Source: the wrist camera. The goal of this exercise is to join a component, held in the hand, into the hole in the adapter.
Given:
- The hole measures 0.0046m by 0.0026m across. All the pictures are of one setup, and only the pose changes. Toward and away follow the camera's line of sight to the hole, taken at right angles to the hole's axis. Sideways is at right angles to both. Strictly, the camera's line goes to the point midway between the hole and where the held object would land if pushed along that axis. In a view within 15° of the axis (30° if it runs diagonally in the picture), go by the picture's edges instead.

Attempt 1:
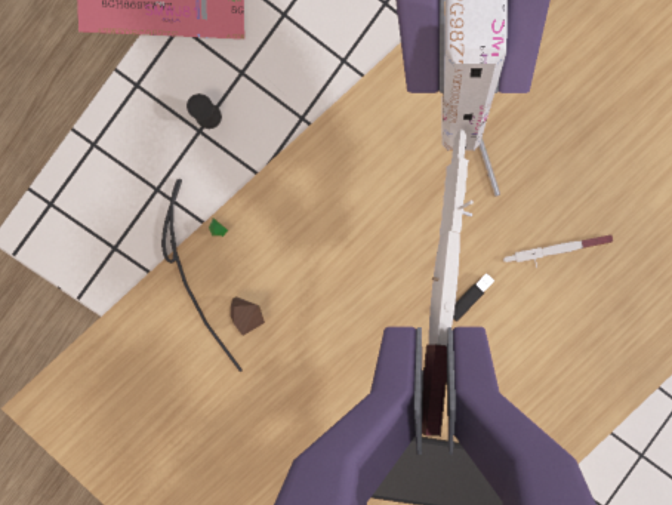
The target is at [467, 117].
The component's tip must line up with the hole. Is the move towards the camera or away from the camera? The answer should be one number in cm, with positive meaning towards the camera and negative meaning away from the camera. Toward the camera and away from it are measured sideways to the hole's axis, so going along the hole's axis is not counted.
-0.04
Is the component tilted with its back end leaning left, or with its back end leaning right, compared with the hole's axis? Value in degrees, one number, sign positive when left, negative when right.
5
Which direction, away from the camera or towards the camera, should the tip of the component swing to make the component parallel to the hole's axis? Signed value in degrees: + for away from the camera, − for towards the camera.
-10
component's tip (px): [460, 131]

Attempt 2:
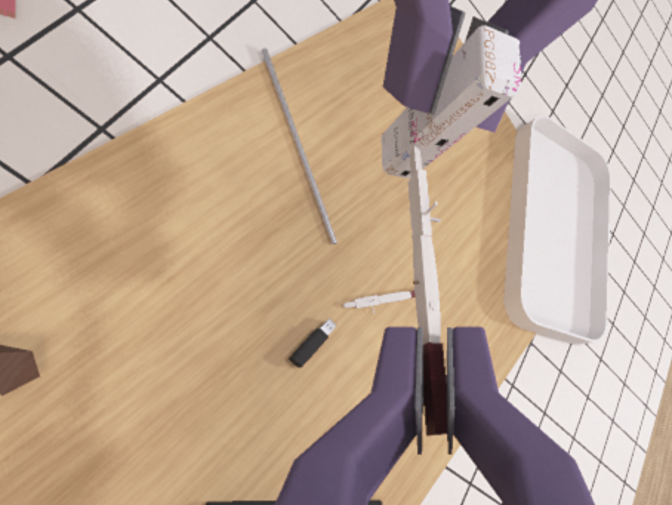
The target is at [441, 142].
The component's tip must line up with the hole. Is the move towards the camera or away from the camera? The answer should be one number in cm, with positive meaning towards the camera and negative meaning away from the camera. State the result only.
-0.56
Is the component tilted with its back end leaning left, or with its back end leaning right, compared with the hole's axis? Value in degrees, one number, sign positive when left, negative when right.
-3
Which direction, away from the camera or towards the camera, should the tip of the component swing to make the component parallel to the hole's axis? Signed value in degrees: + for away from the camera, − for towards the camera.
-10
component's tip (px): [414, 148]

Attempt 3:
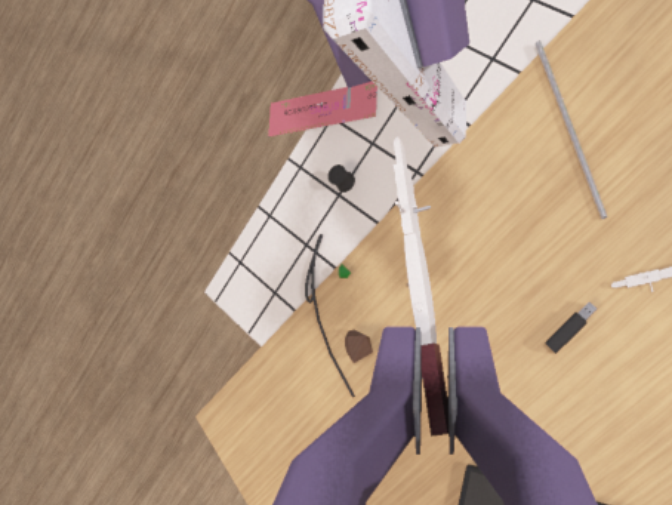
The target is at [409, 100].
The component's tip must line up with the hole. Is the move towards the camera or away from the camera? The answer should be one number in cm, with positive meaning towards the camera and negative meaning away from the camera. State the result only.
0.20
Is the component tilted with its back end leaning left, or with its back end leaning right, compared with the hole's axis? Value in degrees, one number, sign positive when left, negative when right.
-9
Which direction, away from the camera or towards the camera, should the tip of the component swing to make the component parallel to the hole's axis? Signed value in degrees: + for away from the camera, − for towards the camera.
-6
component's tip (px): [398, 139]

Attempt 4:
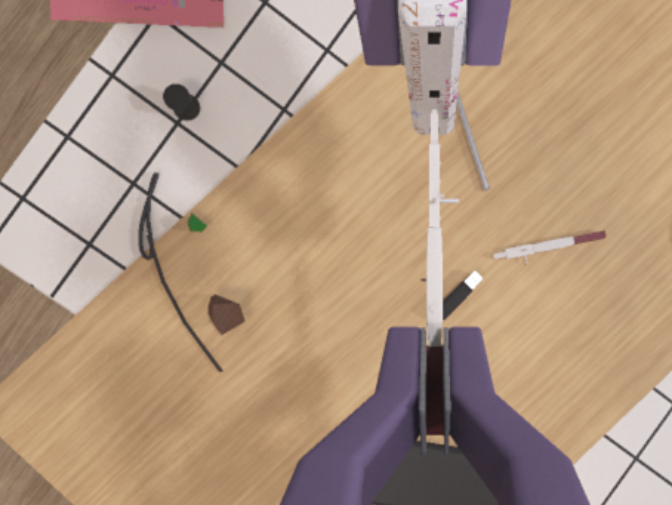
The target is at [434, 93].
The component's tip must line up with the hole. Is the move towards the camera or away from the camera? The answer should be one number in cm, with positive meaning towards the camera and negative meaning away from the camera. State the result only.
0.00
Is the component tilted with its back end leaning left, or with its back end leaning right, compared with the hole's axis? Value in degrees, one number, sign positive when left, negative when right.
0
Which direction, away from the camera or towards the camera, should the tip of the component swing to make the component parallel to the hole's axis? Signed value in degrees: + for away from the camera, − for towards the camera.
0
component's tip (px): [434, 110]

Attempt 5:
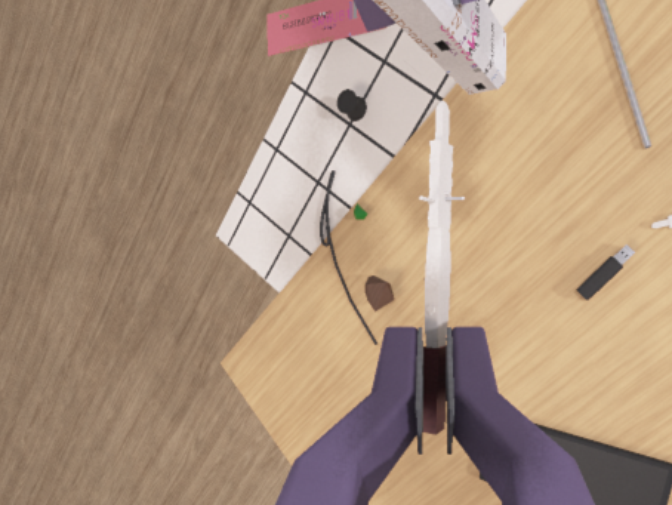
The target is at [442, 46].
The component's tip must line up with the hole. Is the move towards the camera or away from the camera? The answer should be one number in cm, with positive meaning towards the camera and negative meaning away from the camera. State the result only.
0.28
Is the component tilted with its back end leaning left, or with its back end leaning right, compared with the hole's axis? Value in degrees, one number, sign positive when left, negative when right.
2
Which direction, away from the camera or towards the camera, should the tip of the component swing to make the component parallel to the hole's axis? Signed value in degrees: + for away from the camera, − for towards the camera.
3
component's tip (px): [443, 102]

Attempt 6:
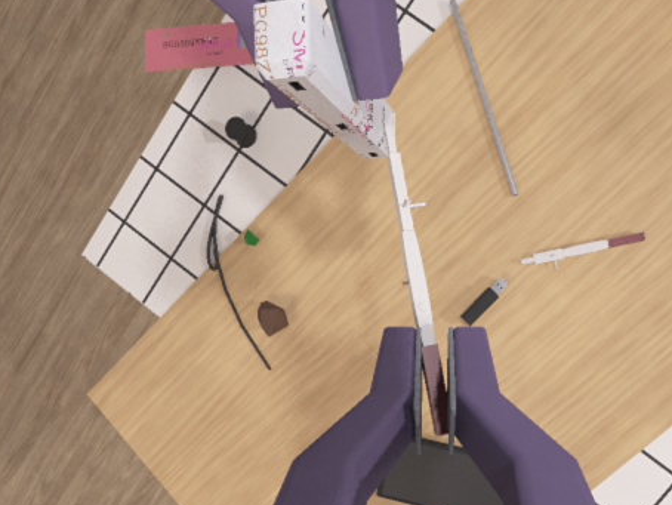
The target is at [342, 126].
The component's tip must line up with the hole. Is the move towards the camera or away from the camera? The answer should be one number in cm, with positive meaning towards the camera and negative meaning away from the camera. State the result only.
-0.64
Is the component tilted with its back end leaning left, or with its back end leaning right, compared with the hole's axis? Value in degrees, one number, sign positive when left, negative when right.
-9
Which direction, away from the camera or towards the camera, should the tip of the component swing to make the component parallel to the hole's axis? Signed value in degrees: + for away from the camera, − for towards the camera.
-7
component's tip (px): [387, 125]

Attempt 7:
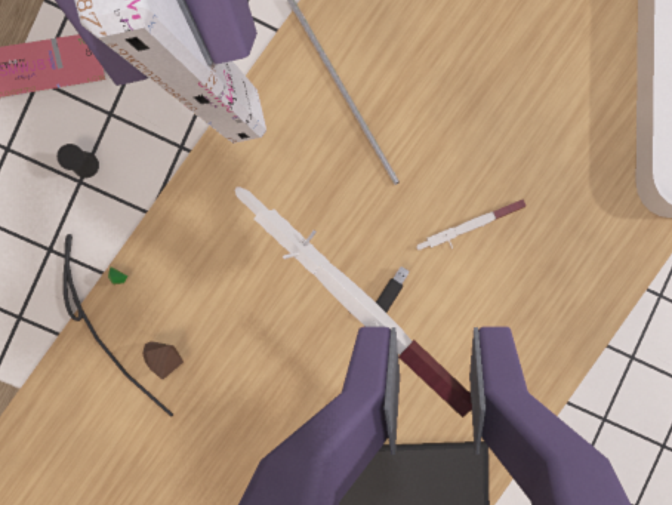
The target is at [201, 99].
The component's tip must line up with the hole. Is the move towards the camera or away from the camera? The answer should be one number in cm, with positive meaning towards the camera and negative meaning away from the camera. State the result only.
0.19
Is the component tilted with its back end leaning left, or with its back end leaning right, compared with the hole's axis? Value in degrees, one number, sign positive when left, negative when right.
-32
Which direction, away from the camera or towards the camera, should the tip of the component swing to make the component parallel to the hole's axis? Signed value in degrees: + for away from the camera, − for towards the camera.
-14
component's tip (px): [237, 188]
